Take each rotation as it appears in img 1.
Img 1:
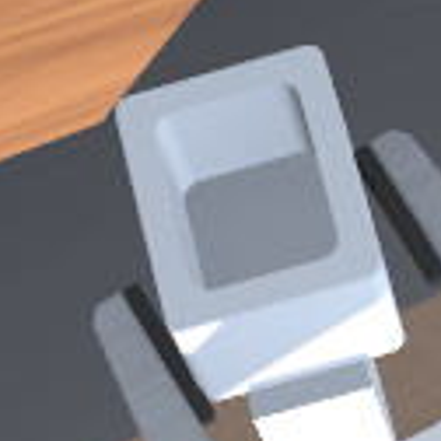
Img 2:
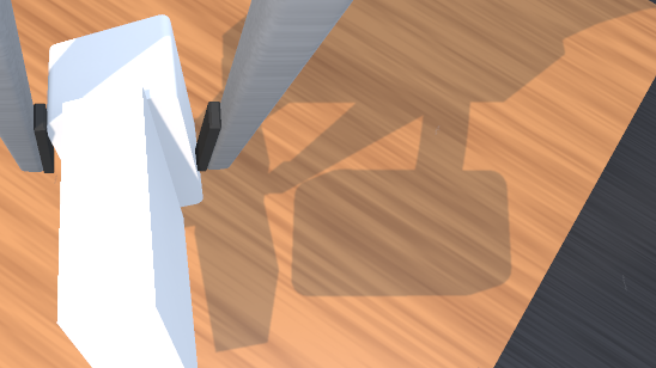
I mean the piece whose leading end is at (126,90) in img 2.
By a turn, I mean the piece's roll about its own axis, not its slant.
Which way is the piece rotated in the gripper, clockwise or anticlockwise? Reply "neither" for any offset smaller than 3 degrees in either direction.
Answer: clockwise
